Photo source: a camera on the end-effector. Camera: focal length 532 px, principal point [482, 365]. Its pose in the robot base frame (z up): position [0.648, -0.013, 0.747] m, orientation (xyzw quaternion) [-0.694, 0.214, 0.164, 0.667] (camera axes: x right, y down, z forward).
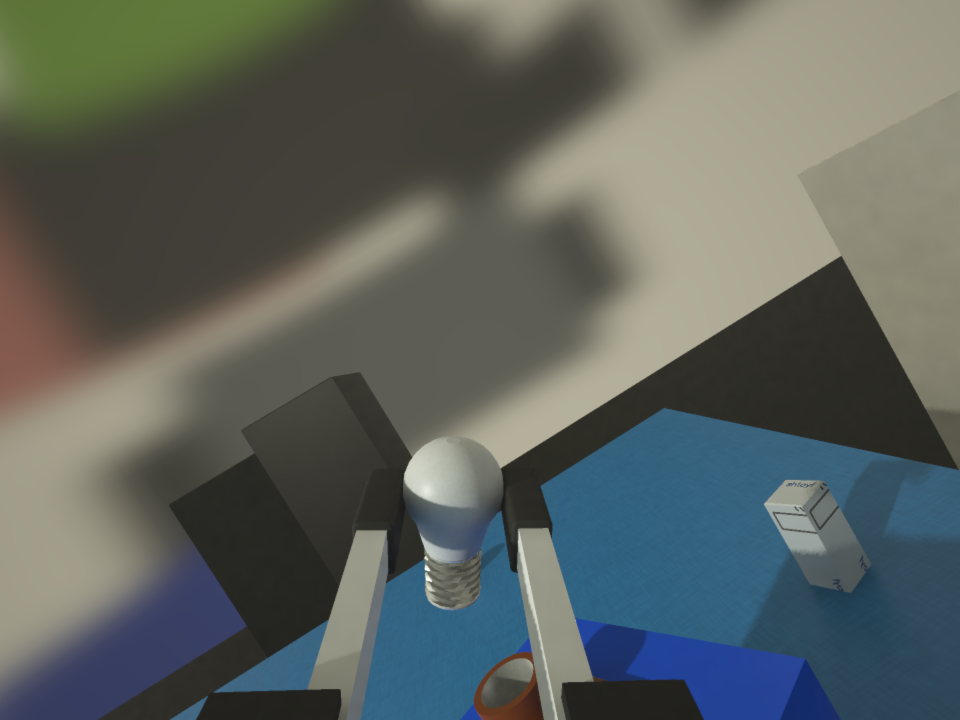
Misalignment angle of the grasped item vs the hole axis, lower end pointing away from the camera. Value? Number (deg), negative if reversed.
+23
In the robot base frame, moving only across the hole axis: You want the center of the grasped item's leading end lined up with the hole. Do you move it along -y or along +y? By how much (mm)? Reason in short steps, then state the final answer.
Move right ≈ -0.4 mm, along [0.98, 0.21, 0.00]
Move farther from the camera ≈ 0.0 mm, along [-0.21, 0.98, 0.00]
y: -0.4 × 0.21 + 0.0 × 0.98 = -0.1 mm
Final answer: 0.1 mm -y
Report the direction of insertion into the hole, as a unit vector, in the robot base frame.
[0.00, 0.00, -1.00]
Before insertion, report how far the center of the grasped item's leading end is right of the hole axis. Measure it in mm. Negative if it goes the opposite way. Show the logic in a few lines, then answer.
Lower end at [453, 592], hole at [507, 682]
Gap along the axis ≈ 26.8 mm
Pushed straight in, it lands at [508, 681]
Its miss has a component of 1.7 px right
Scale that way ≈ 4.17 px/mm
Offset = 1.7 / 4.17 = 0.4 mm
Final answer: +0.4
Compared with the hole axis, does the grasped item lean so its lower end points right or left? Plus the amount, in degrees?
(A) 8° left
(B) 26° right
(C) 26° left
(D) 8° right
C
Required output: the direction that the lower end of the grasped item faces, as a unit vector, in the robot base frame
[-0.50, 0.26, -0.83]
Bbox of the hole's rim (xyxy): [481, 658, 533, 708]
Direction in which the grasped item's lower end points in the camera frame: [-0.02, 0.96, 0.27]
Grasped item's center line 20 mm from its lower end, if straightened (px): [411, 524]
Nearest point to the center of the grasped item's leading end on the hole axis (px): [451, 593]
